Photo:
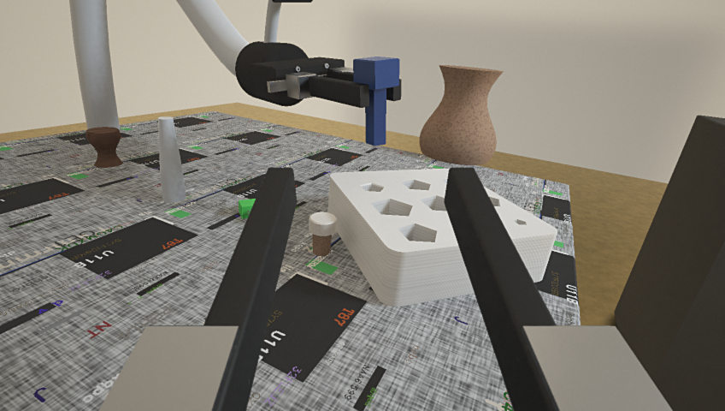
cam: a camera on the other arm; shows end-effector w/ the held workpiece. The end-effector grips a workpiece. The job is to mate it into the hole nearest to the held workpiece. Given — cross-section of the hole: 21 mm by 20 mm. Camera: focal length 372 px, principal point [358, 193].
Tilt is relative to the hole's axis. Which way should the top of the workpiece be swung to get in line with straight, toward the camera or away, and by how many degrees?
Away from the camera, 4°
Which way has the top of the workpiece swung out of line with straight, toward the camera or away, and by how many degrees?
Toward the camera, 4°
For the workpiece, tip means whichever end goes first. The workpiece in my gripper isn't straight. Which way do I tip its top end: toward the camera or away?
Away from the camera.
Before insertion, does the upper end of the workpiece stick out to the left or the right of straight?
left
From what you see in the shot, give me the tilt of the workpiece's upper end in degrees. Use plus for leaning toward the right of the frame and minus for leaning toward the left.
-6°
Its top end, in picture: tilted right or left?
left
